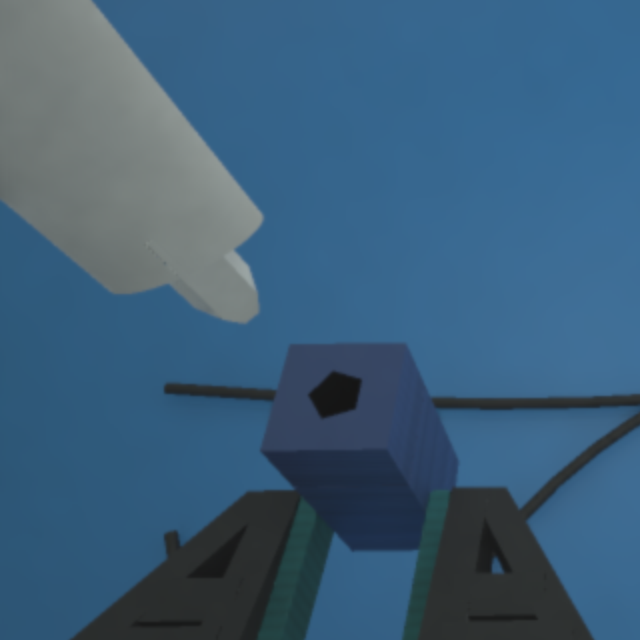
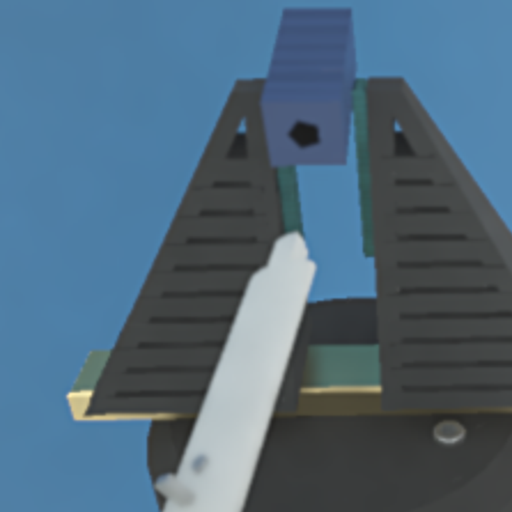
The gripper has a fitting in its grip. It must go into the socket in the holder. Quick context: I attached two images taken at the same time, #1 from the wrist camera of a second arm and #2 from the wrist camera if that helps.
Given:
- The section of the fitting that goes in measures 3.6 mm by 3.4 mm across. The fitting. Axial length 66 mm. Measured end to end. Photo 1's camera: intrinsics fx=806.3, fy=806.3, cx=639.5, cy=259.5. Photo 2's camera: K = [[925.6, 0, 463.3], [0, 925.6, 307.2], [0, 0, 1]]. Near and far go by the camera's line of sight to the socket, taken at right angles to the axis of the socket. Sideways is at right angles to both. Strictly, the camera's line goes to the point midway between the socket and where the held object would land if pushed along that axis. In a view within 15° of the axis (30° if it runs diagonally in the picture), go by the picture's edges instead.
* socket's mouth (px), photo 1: [336, 394]
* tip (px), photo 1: [246, 311]
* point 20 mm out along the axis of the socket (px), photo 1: [230, 230]
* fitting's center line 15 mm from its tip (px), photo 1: [68, 129]
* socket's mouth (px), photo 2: [304, 134]
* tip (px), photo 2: [295, 238]
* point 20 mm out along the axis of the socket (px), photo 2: [286, 240]
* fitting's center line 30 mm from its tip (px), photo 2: [219, 460]
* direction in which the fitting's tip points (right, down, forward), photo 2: [0.09, -0.70, 0.71]
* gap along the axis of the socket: 16.0 mm
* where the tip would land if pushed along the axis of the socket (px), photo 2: [308, 154]
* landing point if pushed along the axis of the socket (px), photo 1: [330, 429]
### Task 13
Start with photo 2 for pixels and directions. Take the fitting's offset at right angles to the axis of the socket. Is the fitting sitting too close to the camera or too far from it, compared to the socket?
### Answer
Too far
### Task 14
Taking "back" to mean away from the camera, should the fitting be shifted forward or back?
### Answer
forward
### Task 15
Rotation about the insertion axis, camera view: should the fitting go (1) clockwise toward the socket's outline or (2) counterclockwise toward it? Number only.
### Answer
1
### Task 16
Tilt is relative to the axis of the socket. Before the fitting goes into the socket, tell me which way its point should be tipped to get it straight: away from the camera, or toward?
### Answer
Away
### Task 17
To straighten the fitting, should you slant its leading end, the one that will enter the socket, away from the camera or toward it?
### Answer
away
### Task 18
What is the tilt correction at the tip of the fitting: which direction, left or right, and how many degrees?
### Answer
Left, 7°
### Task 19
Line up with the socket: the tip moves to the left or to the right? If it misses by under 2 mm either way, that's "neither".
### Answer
neither
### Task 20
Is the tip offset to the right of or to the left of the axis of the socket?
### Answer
right
